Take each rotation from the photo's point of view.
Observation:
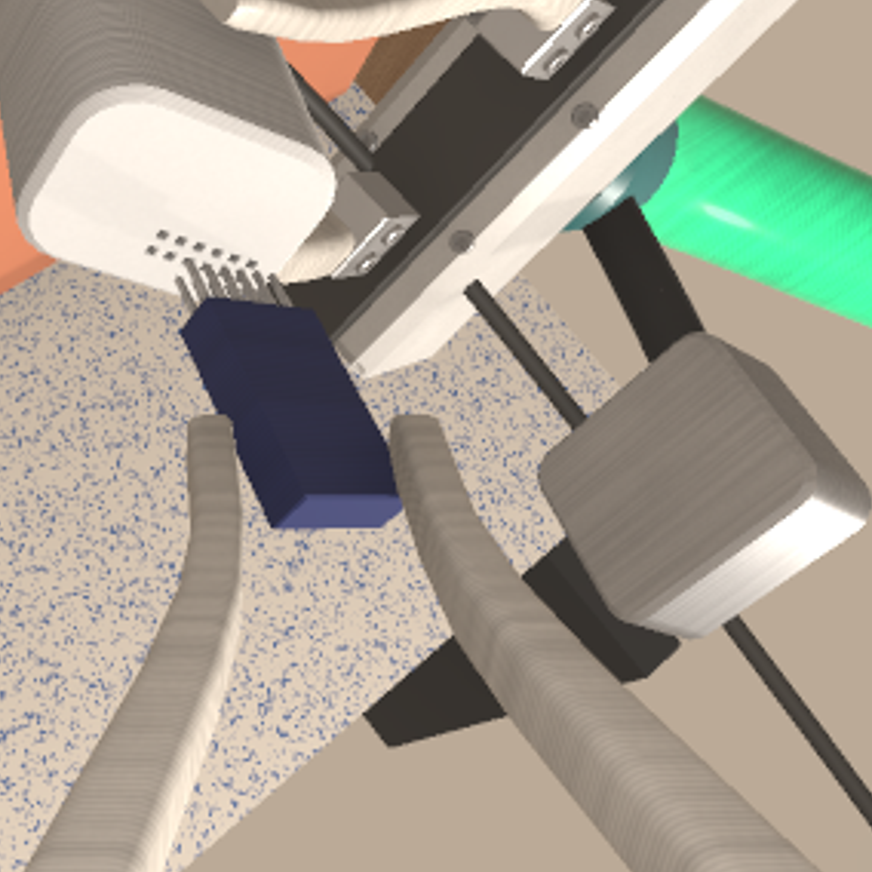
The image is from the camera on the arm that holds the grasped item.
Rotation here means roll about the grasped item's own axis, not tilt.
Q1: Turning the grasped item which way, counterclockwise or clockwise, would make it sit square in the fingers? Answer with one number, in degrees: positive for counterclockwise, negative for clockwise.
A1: 31
